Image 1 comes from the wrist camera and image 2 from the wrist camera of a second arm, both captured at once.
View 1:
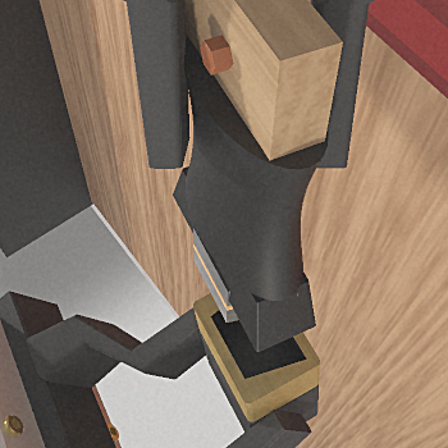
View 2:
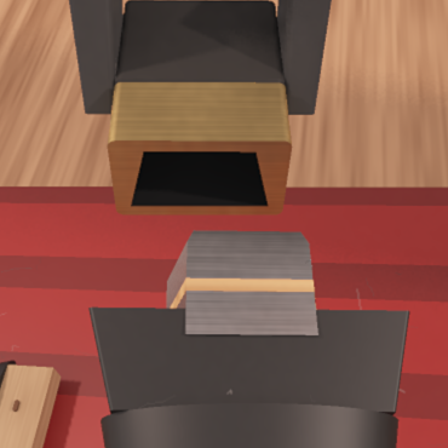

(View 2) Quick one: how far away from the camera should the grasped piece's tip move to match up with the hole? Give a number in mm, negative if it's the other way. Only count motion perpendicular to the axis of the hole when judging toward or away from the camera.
-0.3
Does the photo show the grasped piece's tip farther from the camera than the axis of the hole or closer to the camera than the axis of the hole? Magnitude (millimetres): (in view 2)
0.3 mm farther
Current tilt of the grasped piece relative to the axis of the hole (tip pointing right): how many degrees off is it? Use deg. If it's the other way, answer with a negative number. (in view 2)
0
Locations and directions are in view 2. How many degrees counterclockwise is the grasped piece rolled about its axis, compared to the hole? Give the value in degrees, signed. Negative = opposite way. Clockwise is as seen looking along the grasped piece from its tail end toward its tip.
-2
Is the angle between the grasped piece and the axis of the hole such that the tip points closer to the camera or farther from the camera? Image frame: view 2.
Closer
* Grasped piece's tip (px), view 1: [238, 283]
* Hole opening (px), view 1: [254, 332]
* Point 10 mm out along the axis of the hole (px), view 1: [251, 310]
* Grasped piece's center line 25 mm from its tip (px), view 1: [243, 206]
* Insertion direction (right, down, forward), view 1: [0.04, 0.61, 0.79]
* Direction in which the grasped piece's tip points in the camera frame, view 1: [-0.07, 0.65, 0.75]
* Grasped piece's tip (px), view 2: [243, 250]
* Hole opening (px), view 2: [199, 180]
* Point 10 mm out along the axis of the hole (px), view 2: [199, 241]
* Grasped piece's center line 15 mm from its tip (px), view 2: [248, 370]
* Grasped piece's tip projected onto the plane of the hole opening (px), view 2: [240, 180]
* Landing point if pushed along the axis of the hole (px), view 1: [242, 309]
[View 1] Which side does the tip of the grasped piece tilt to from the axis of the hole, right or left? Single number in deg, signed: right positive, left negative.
-6
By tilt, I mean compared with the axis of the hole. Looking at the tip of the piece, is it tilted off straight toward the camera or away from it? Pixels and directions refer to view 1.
Toward
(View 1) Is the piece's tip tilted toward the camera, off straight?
Yes.
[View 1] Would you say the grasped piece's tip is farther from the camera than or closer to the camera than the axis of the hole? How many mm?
5.4 mm farther
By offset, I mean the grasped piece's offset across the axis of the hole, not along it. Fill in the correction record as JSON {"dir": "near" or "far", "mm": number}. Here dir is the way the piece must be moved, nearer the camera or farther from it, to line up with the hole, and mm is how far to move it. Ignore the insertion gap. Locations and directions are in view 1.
{"dir": "near", "mm": 5.4}
